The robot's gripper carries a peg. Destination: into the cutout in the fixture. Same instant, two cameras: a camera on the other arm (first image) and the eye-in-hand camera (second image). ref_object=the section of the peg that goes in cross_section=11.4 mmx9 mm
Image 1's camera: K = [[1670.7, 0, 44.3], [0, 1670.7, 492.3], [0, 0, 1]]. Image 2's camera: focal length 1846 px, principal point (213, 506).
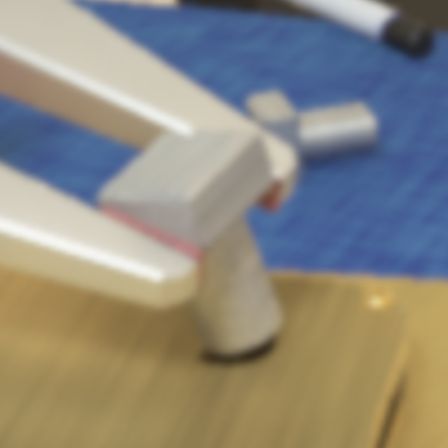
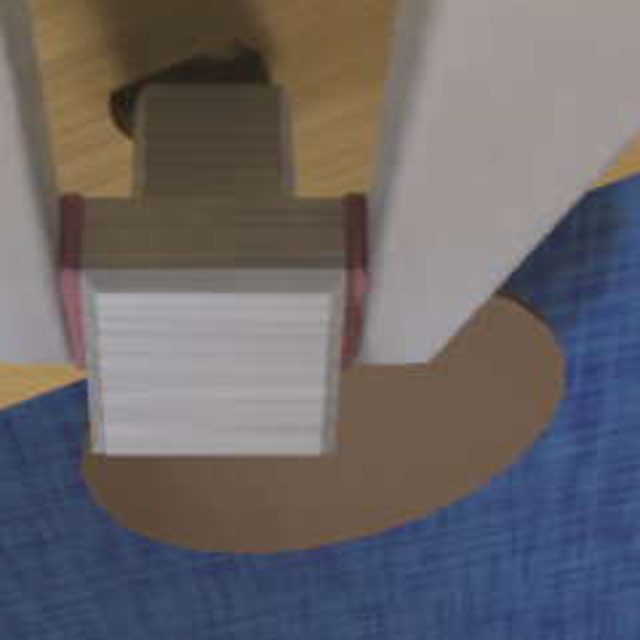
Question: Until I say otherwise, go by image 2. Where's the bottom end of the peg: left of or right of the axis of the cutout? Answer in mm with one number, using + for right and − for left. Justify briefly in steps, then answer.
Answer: Tip at (213, 117), cutout at (190, 95)
Gap along the axis ≈ 1.5 mm
Pushed straight in, it lands at (209, 101)
Its miss has a component of 17.5 px right
Scale that way ≈ 13.84 px/mm
Offset = 17.5 / 13.84 = 1.3 mm
So: 1.3
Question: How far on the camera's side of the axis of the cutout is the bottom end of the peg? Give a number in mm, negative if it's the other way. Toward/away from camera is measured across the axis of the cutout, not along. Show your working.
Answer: Image 2: tip at (213, 117), cutout at (190, 95)
Image 1: tip at (243, 330), cutout at (232, 343)
Let g be the gap along the axis, d the offset away from image 2's camera, and s the offset to the right in image 2
s ≈ 1.3 mm
In image 2 it looks 1.8 mm out along the axis: 0.75 g + 0.66 d = 1.8
In image 1 it looks 1.6 mm out along the axis: 0.86 g - 0.24 d + 0.44 s = 1.6
Solving: g = 1.5 mm, d = 1.0 mm
So: -1.0
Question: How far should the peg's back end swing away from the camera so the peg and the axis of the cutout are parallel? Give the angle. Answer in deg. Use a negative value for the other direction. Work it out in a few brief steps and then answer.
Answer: If it were straight, the peg would be seen about 49° from end-on
It's seen about 36° from end-on
Its back end leans 49 - 36 = 13° towards the camera, so its tip points away from the camera
So: 13
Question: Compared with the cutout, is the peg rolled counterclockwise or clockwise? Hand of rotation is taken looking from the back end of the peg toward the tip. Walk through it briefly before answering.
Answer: Across its tip, its midline runs from (141, 117) to (285, 117)
Matched to the cutout, that would run from (147, 139) to (280, 94)
So it's rolled about 22° clockwise
So: clockwise
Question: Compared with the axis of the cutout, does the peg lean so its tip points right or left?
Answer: right
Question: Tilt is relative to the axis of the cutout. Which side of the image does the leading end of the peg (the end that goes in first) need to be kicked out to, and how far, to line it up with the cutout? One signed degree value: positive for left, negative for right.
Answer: 8°
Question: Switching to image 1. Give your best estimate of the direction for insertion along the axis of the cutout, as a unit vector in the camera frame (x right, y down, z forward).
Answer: [0.12, 0.81, 0.57]
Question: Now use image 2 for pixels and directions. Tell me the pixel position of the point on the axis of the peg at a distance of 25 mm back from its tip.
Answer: (213, 356)
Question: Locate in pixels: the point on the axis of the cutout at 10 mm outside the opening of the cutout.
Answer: (215, 203)
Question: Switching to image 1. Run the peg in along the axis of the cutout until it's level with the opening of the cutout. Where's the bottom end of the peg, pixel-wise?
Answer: (243, 340)
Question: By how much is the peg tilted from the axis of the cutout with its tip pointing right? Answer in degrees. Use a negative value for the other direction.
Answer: 16
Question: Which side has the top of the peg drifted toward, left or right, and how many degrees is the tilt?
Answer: Left, 16°
